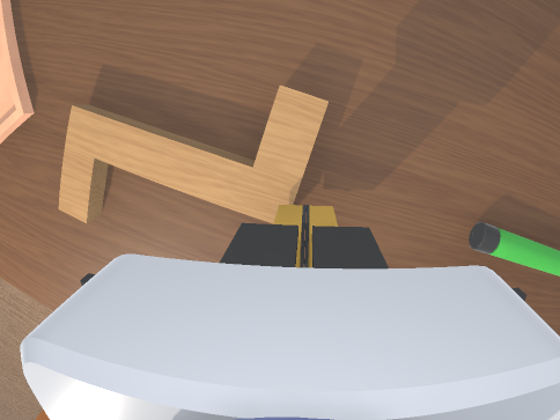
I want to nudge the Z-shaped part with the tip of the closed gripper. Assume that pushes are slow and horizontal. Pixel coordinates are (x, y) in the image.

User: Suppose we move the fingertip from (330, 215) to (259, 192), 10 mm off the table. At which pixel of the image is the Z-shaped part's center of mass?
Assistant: (171, 159)

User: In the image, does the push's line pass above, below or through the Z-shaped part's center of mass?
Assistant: Through it

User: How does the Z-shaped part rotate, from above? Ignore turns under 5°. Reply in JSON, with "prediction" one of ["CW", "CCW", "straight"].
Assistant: {"prediction": "straight"}
